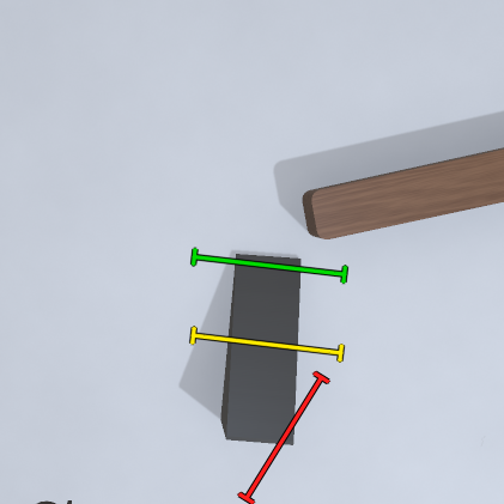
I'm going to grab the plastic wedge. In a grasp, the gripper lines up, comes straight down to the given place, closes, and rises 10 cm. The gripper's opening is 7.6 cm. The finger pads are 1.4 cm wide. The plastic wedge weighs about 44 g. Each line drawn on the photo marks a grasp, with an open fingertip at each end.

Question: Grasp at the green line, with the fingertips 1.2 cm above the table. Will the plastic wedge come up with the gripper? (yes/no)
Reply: no
